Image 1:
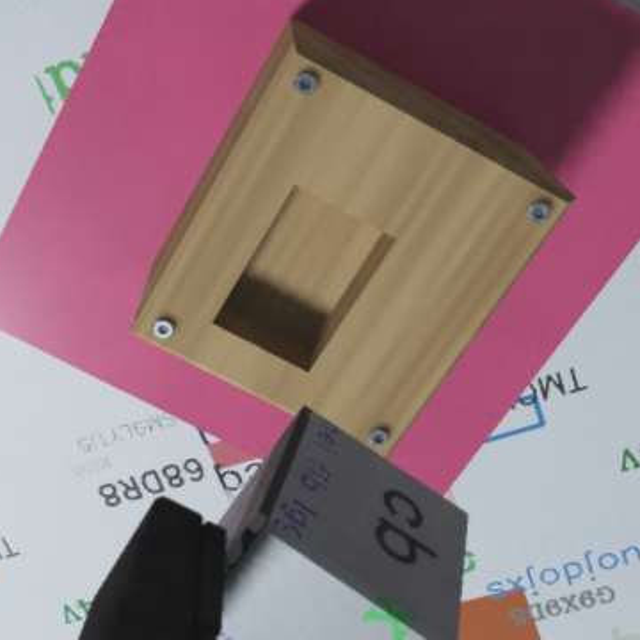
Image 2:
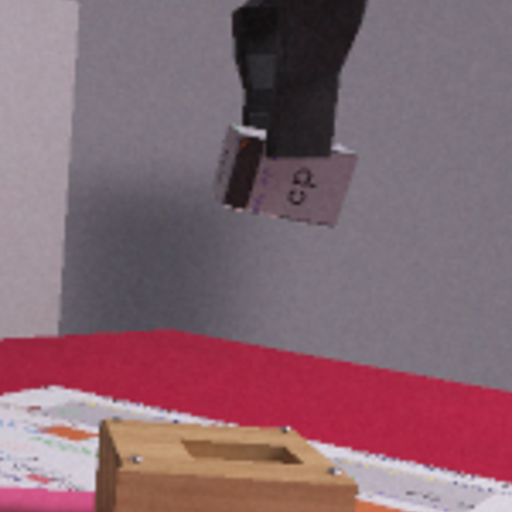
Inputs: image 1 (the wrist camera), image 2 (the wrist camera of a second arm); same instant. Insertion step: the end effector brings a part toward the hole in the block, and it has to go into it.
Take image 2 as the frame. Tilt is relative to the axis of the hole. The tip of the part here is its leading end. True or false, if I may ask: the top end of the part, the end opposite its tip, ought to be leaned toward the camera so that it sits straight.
False
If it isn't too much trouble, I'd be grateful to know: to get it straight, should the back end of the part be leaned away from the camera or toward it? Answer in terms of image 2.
Away
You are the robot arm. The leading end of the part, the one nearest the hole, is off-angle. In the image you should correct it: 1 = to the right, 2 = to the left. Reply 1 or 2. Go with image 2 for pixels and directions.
1
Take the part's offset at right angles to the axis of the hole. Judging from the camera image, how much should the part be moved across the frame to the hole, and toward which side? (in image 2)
1.7 mm toward the left
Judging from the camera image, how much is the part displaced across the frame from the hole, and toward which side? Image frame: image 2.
1.7 mm toward the right
